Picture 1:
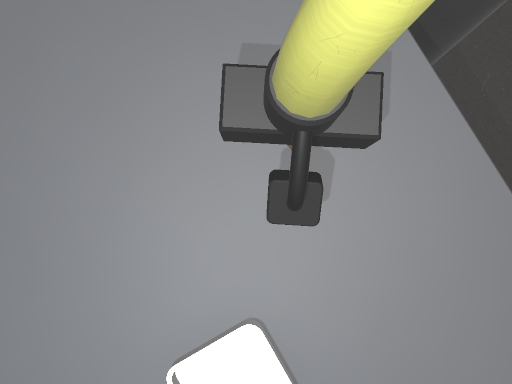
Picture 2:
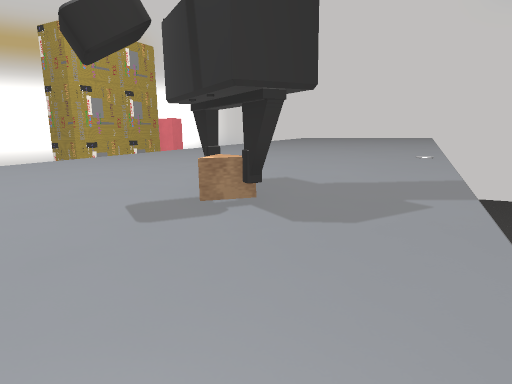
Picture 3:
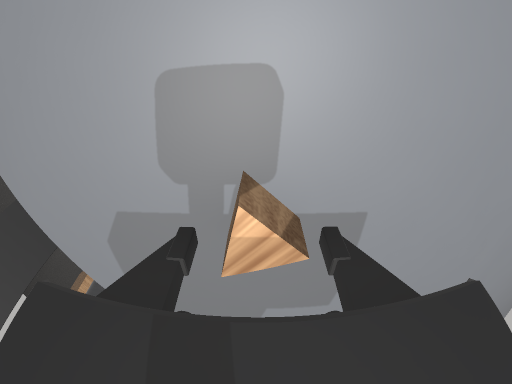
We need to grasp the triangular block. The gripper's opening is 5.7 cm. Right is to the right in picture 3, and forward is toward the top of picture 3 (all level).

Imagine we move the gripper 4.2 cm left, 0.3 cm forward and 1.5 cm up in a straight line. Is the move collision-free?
No.
